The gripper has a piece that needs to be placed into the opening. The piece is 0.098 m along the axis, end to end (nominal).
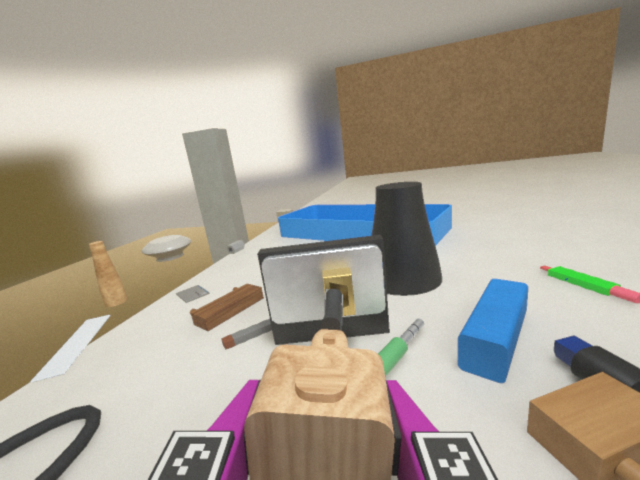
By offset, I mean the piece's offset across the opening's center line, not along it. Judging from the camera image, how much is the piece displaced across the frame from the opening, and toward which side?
3.4 mm toward the left
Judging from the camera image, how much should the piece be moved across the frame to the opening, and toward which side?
3.4 mm toward the right
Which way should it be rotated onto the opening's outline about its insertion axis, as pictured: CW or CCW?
CCW
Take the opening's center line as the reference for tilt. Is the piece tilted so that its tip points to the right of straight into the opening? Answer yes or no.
yes
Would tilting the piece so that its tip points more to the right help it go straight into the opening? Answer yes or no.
no
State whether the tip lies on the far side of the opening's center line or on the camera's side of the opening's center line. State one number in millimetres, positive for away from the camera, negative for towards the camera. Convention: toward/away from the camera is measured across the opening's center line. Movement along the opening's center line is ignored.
+2.1
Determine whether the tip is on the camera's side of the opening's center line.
no
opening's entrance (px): [339, 296]
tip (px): [334, 303]
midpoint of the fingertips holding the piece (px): [322, 395]
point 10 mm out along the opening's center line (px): [340, 304]
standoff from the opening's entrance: 4.2 mm
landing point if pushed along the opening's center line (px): [334, 300]
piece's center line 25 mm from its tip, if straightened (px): [336, 327]
